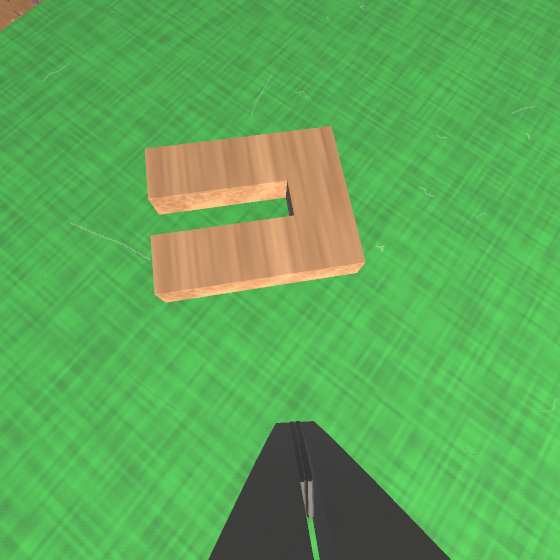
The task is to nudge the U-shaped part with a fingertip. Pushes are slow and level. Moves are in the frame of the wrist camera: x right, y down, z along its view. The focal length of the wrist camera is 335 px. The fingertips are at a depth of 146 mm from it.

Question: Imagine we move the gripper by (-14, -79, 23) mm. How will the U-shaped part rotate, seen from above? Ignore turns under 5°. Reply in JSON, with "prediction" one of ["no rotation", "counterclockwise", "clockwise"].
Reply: {"prediction": "no rotation"}
